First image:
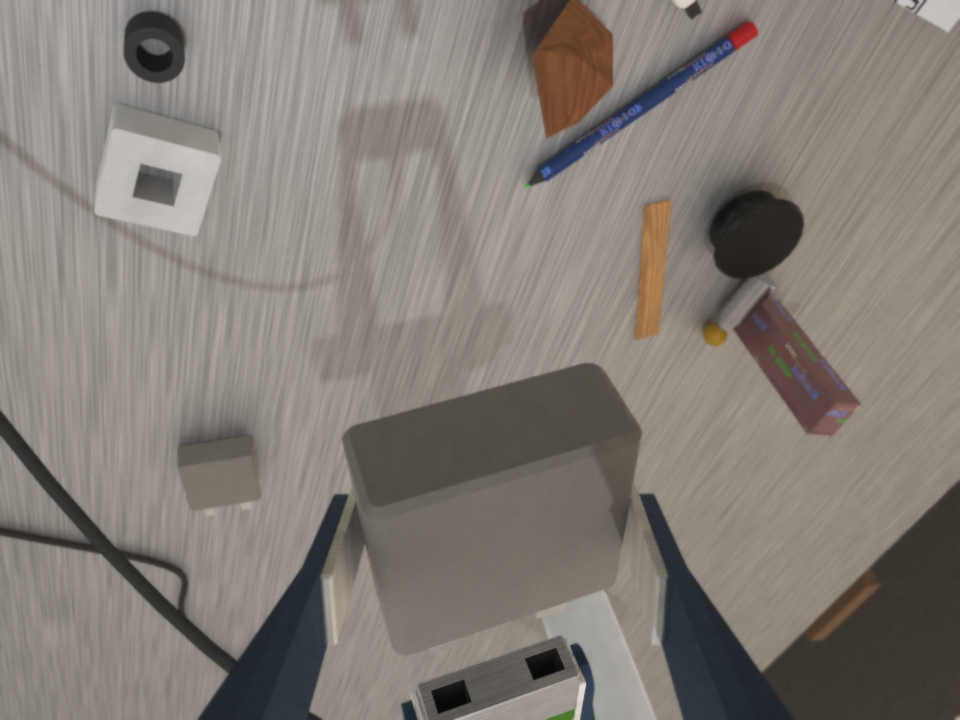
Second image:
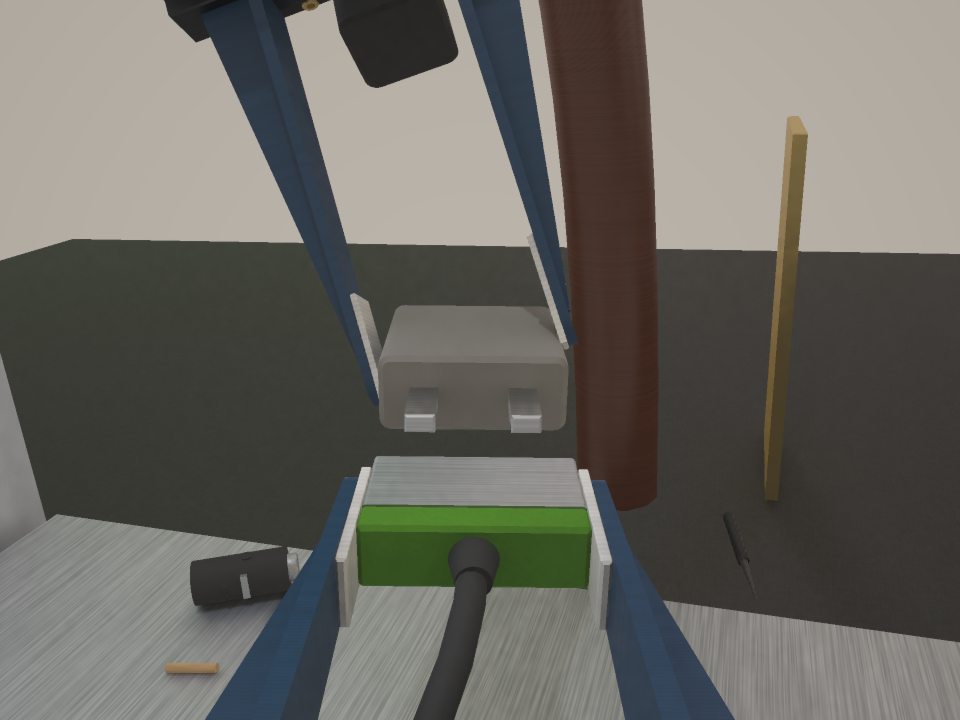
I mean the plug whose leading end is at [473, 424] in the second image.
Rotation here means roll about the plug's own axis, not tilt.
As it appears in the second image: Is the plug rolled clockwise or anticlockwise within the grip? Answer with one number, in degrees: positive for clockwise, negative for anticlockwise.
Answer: 19.6
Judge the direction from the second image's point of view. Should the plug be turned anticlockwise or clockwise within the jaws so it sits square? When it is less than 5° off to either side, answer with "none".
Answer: Anticlockwise
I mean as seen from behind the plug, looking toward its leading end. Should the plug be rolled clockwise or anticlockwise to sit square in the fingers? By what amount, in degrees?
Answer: Clockwise, 19.6°
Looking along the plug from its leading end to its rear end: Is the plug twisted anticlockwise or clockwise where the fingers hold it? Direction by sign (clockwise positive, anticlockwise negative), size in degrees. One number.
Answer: 19.6
